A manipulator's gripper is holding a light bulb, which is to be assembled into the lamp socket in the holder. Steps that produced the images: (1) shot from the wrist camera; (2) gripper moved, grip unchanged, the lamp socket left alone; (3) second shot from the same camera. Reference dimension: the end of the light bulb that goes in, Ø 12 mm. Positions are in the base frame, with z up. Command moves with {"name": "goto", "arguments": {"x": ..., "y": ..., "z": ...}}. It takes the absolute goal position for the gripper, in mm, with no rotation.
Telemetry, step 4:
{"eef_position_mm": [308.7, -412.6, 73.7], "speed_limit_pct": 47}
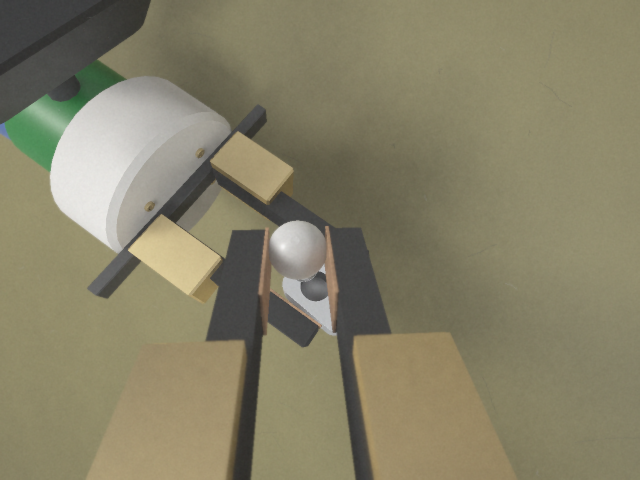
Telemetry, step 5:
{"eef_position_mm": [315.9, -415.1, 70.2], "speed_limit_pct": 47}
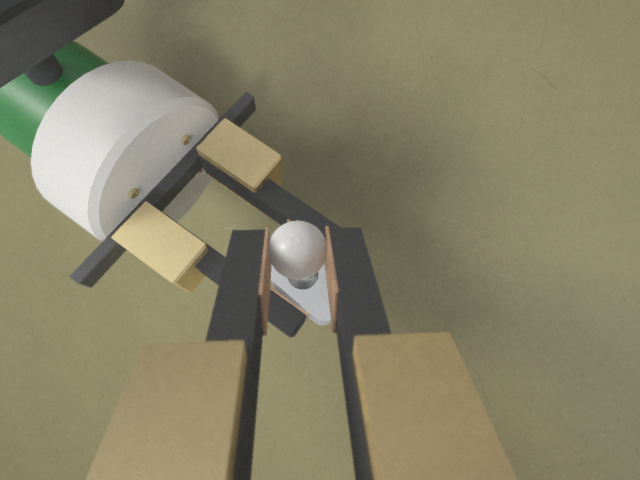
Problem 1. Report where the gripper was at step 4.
[308.7, -412.6, 73.7]

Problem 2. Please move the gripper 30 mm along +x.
{"name": "goto", "arguments": {"x": 345.9, "y": -415.1, "z": 70.2}}

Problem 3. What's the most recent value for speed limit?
47%
